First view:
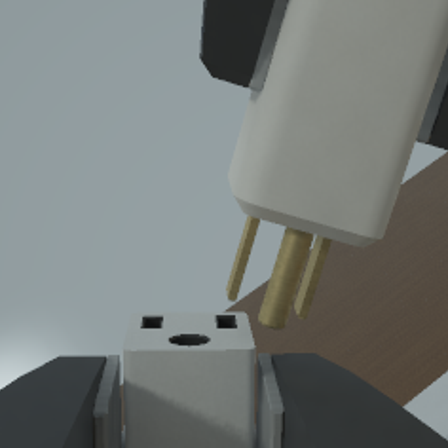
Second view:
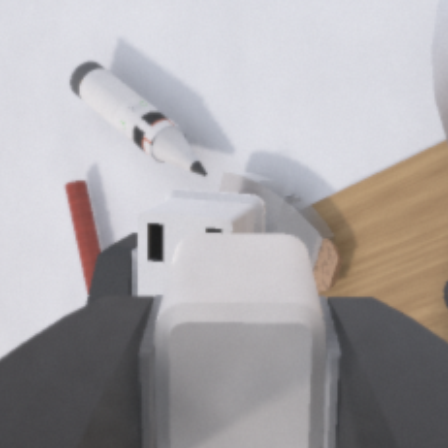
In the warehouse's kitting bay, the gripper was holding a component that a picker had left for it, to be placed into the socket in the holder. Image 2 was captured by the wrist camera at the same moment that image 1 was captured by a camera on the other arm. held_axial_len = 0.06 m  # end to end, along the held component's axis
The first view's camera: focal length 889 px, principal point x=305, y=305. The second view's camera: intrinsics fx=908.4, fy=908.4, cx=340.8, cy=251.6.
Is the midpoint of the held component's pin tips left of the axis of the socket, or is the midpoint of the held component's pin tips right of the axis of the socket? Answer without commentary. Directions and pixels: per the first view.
right
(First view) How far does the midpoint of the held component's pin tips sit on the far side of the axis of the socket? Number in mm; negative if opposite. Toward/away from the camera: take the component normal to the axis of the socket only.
1.6
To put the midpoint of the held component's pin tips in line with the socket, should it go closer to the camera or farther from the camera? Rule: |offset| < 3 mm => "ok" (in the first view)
ok
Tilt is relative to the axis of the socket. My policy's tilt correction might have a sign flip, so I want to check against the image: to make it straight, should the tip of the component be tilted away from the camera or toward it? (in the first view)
The tip should be tilted toward the camera.
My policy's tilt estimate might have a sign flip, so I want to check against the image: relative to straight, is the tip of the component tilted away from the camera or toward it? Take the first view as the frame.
The tip is tilted away from the camera.
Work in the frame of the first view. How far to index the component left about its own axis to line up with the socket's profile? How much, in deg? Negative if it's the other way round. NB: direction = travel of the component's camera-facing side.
1
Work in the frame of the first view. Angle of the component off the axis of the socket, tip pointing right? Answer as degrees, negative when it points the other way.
-15
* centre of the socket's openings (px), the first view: x=189, y=329
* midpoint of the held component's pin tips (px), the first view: x=267, y=314
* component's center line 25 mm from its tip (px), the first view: x=311, y=173
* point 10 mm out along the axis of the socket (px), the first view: x=189, y=271
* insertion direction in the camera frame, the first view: [-0.03, 0.97, 0.25]
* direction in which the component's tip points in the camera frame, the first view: [-0.30, 0.92, 0.24]
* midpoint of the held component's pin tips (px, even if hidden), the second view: x=241, y=272
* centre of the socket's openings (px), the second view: x=184, y=268
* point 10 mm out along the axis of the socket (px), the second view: x=167, y=280
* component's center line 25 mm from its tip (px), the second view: x=241, y=313
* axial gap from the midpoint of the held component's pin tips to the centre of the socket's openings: 2.4 mm
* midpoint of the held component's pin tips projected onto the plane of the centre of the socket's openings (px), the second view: x=244, y=269
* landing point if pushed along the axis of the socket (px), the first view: x=267, y=327
